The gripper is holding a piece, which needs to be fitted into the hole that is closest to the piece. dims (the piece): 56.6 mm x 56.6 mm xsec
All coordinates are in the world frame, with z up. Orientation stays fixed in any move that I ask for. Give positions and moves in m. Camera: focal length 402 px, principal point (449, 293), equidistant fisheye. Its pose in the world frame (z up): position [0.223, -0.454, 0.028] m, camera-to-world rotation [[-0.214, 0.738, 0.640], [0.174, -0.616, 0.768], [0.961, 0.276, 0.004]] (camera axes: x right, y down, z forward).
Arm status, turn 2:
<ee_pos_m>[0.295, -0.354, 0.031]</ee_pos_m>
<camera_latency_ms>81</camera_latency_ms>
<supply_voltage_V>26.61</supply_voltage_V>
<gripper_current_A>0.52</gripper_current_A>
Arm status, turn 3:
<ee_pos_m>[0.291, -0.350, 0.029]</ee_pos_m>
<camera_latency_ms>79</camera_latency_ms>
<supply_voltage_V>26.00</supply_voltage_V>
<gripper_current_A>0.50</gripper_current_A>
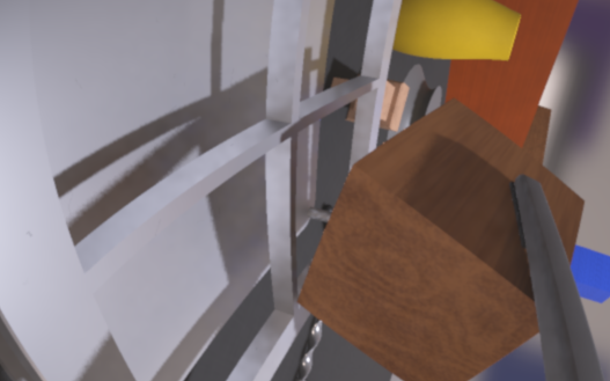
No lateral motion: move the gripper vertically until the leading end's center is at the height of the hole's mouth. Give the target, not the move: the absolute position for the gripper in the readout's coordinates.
[0.291, -0.350, 0.015]

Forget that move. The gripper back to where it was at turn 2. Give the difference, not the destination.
[0.004, -0.004, 0.002]
